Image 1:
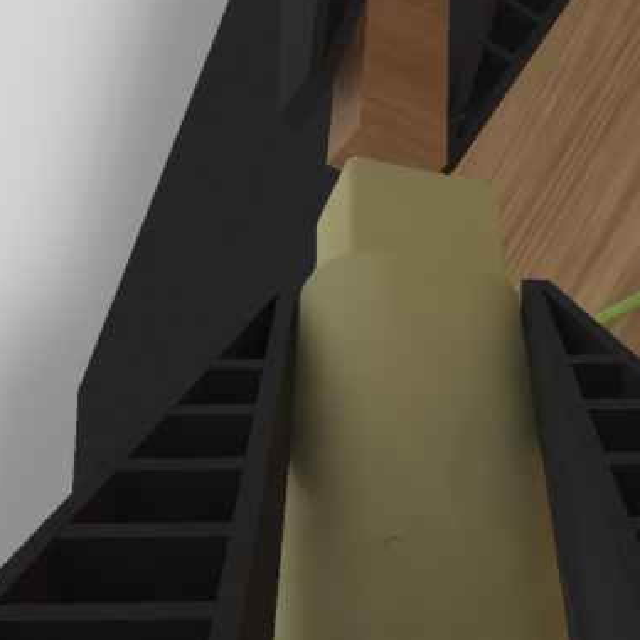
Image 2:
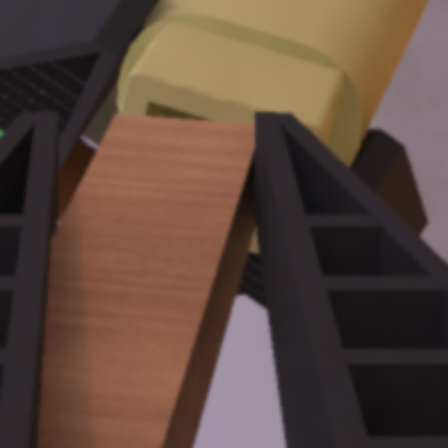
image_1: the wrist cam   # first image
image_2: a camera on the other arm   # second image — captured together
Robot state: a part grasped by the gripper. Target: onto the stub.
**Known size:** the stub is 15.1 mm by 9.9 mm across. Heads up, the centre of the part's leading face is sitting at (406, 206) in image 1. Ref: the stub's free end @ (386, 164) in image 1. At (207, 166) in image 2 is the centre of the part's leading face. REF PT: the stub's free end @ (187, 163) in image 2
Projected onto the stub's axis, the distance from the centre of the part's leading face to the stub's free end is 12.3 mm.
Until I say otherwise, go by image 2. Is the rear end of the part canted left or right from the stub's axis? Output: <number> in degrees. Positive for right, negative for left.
3

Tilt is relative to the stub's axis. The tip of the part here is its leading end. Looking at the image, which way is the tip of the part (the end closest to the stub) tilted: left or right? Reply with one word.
left
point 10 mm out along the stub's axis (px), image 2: (201, 126)
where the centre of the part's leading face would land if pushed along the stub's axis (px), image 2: (190, 214)
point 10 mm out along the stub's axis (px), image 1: (384, 214)
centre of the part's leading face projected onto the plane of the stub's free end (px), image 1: (408, 143)

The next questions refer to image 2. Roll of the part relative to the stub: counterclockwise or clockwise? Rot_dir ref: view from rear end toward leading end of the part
counterclockwise

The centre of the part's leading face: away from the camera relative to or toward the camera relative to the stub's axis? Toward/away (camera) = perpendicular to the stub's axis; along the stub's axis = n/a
away

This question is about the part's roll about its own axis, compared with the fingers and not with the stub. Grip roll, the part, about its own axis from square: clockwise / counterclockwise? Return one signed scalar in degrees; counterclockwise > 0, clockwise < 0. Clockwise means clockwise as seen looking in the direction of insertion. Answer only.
-18

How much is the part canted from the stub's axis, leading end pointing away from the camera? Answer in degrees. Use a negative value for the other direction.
2
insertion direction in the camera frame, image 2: [-0.19, 0.30, -0.93]
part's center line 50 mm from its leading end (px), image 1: (417, 532)
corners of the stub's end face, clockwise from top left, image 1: (359, 126), (446, 164), (412, 200), (326, 164)

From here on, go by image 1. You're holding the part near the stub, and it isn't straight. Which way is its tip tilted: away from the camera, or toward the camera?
toward

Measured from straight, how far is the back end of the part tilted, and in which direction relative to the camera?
2°, away from the camera
